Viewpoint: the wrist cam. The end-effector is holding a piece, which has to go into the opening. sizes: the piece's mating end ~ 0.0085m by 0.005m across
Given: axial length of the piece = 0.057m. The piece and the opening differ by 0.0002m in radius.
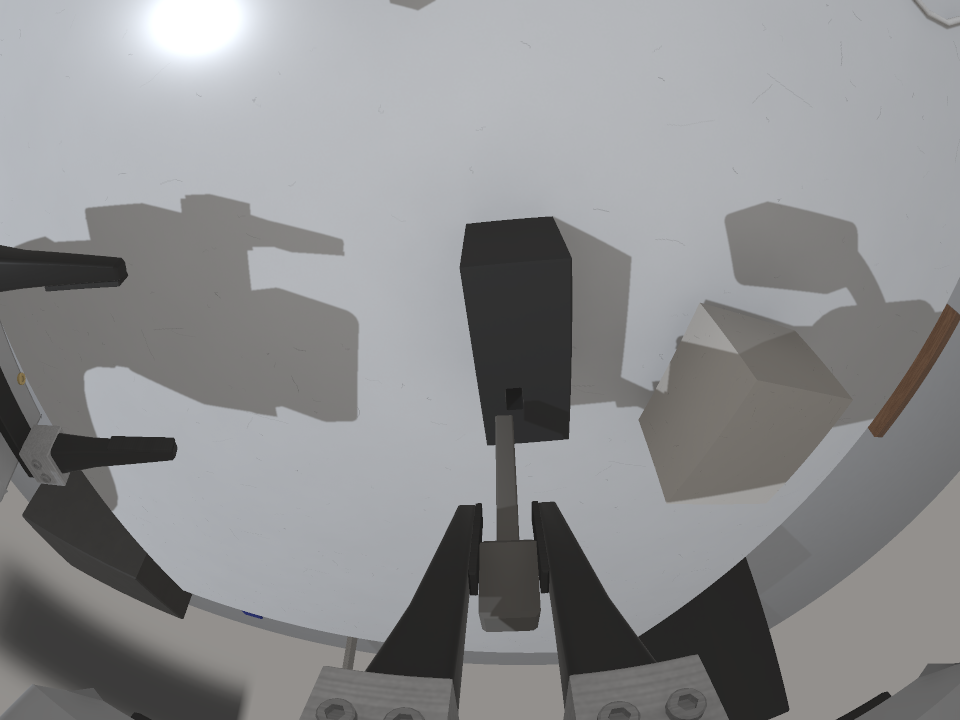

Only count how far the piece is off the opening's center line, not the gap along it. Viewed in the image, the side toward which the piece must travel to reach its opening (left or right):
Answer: Right
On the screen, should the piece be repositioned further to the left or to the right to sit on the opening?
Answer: It should be repositioned further to the right.
